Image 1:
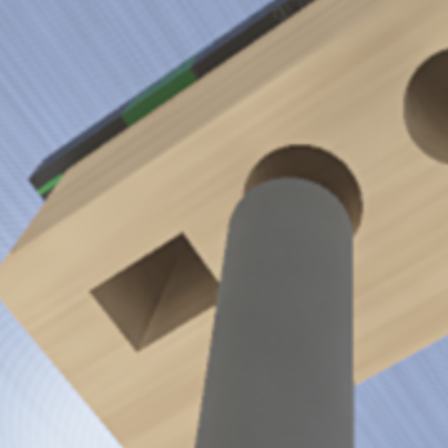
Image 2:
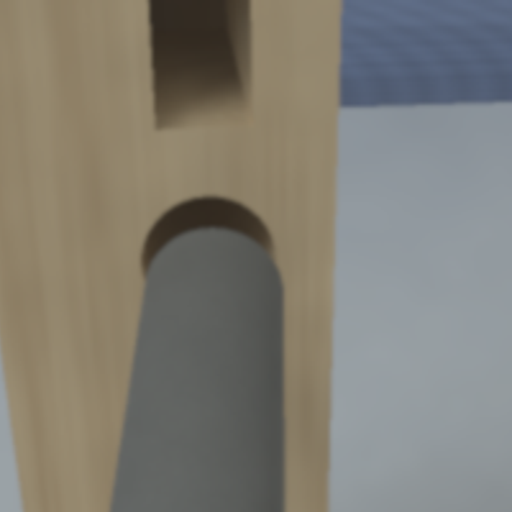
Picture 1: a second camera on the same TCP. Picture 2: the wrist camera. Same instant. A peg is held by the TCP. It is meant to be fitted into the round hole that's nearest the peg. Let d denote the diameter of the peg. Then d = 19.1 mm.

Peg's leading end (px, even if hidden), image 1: (290, 233)
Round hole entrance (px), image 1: (302, 205)
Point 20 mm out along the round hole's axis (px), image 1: (290, 253)
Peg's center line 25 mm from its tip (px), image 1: (284, 315)
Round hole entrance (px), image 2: (208, 261)
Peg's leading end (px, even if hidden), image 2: (214, 289)
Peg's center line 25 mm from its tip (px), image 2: (207, 381)
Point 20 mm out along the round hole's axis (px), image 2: (219, 327)
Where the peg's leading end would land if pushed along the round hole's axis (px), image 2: (209, 255)
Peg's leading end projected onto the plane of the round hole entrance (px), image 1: (297, 208)

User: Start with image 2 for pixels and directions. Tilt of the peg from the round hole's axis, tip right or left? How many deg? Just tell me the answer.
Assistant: 6.3 degrees right

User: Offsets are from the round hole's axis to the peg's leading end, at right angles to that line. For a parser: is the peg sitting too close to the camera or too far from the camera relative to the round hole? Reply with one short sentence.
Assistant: It is too close to the camera.

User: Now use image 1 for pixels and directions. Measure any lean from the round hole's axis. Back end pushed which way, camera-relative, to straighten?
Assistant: Toward the camera.

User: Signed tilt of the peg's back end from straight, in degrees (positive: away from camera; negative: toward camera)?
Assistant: +4.0°
